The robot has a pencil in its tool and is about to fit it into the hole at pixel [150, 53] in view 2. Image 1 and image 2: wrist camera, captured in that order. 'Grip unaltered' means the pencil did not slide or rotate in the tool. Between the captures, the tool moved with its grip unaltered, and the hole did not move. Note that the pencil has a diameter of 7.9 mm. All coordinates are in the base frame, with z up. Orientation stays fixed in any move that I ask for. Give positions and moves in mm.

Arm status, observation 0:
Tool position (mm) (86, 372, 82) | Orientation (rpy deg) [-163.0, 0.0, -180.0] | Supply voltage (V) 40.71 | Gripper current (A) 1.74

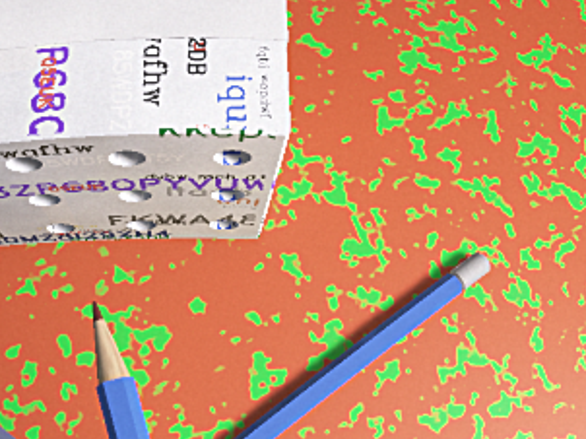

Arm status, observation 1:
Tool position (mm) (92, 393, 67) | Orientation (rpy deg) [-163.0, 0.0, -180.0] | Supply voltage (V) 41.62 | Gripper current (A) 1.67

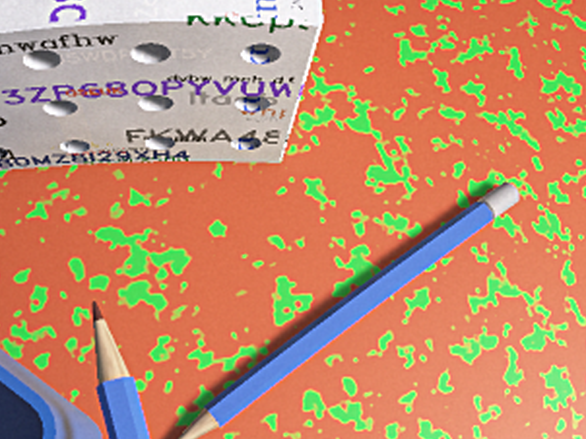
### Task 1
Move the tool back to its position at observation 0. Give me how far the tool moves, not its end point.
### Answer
(-6, -21, 15)
